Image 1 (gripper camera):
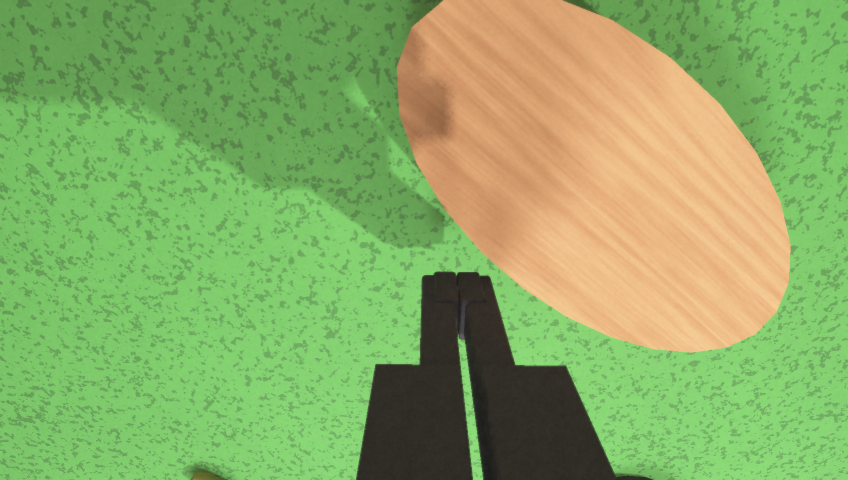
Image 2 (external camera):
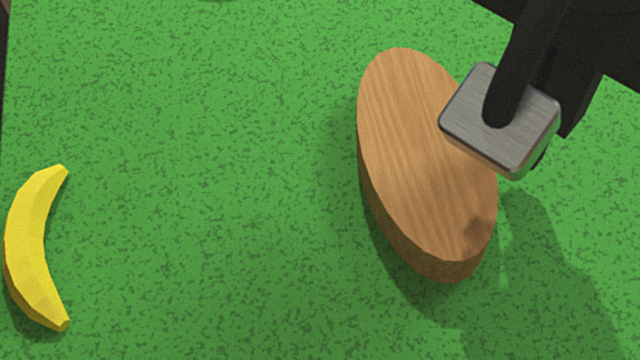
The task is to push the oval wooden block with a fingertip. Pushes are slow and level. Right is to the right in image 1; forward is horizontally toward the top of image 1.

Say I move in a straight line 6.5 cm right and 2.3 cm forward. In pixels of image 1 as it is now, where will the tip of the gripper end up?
(641, 236)

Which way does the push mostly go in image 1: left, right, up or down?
right

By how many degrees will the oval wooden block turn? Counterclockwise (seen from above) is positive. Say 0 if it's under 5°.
33
